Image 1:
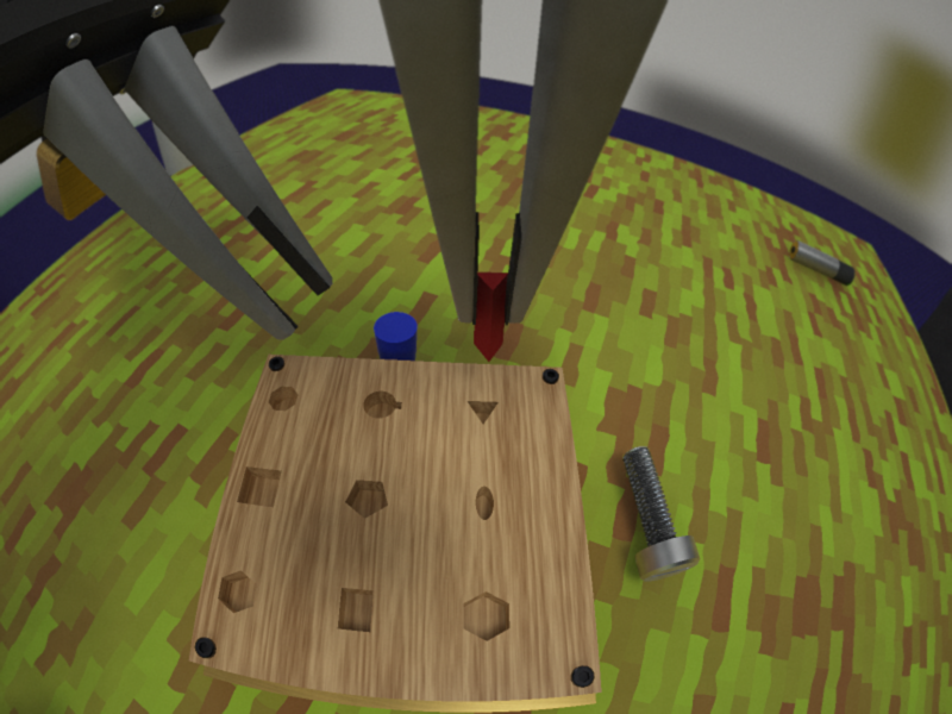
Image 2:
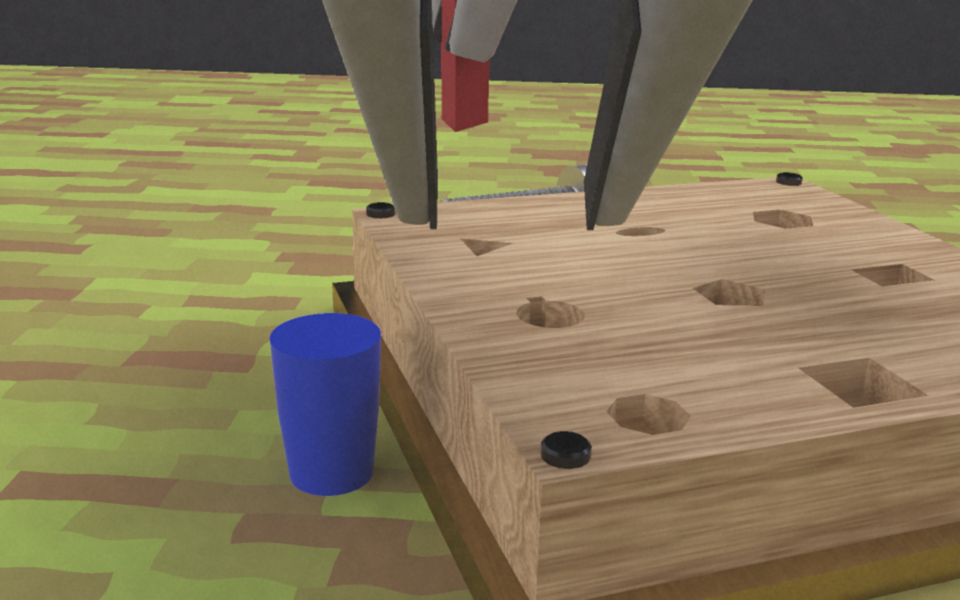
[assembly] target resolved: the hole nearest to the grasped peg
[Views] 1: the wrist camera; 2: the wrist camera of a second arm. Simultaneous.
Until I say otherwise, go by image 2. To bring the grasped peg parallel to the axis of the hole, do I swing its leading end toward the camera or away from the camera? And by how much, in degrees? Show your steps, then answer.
If it were straight, the grasped peg would be seen about 78° from end-on
It's seen about 74° from end-on
Its rear end leans 78 - 74 = 4° toward the camera, so its leading end points away from the camera
Final answer: toward, 4 degrees
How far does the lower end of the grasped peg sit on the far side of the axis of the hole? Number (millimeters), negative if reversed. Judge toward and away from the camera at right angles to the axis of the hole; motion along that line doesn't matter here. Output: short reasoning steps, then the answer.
Image 2: leading end at (461, 124), hole at (483, 245)
Image 1: leading end at (488, 350), hole at (482, 409)
Let g be the gap along the axis, d the offset away from image 2's camera, and s the offset to the right in image 2
s ≈ -4.9 mm
In image 2 it looks 23.6 mm out along the axis: 0.94 g + 0.33 d = 23.6
In image 1 it looks -1.1 mm across the axis (right is positive): 0.98 d - 0.18 s = -1.1
Solving: g = 25.8 mm, d = -2.0 mm
Final answer: -2.0
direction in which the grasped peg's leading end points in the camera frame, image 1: [-0.02, 0.68, 0.73]
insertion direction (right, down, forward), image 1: [-0.07, 0.66, 0.75]
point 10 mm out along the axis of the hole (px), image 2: (484, 199)
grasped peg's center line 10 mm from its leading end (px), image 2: (461, 73)
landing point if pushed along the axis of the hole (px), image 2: (460, 248)
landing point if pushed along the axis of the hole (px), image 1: (481, 397)
